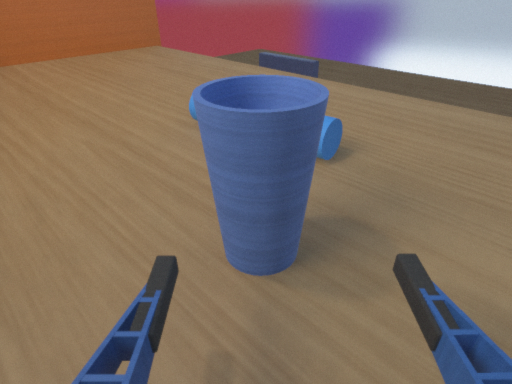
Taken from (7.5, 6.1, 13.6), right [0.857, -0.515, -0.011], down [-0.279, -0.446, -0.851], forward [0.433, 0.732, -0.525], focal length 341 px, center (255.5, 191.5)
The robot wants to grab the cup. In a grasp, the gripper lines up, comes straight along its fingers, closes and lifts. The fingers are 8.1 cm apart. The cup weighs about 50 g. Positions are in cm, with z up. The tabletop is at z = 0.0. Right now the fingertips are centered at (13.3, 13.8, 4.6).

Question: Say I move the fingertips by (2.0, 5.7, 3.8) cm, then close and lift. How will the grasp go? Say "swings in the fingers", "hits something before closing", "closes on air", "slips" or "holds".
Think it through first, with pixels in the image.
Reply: Open fingertips: (165, 113) and (340, 111)
Their height above the table: 8.4 cm
Way in: clear.
The fingers overlap it by 2.9 cm from their tips.
Width at the pads: 5.8 cm
Once gripped, the pads press on it about 5° from head-on.
Weight: about 50 g
Center of mass: (260, 182)
The pads can hold that.
Answer: holds

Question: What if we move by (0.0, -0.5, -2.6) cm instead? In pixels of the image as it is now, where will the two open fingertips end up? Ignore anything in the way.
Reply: (190, 318) and (390, 316)

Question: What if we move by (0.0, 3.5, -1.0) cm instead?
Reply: (154, 235) and (328, 233)
